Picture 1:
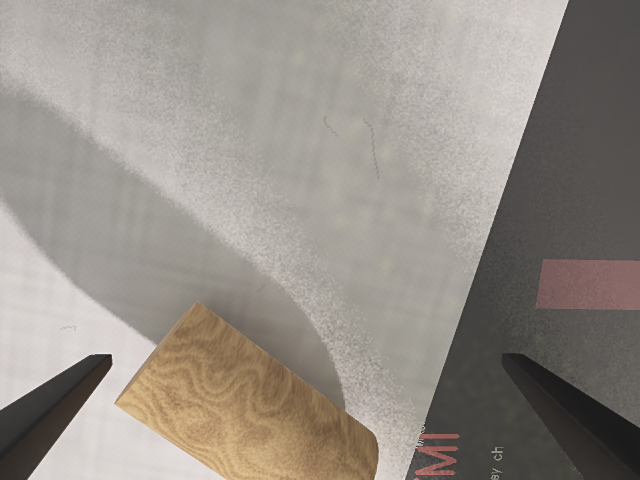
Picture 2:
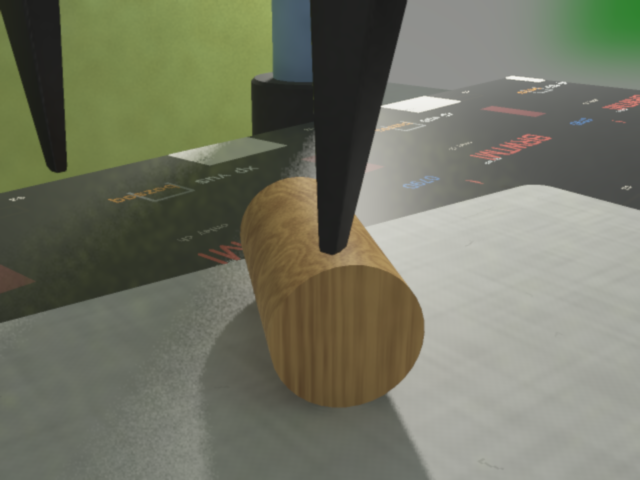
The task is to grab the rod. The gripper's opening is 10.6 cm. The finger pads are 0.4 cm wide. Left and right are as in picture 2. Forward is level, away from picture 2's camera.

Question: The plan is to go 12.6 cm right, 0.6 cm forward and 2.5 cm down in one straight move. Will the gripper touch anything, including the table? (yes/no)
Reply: yes
